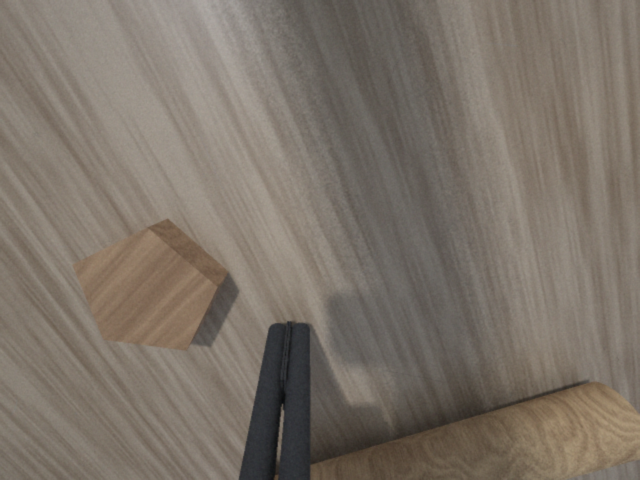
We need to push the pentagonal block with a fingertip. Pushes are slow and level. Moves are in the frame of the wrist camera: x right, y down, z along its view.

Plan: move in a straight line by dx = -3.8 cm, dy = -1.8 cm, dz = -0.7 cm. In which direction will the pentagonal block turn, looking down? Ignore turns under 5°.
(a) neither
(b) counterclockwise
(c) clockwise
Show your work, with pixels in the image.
The push goes from (289, 334) to (194, 297).
In the image, it goes mostly left.
The center of mass is at (156, 287). Projected to the push's height, it's at (160, 284).
The push's line passes through the center of mass.
Pushing left, through the center of mass, slides it with almost no turn.
Answer: a
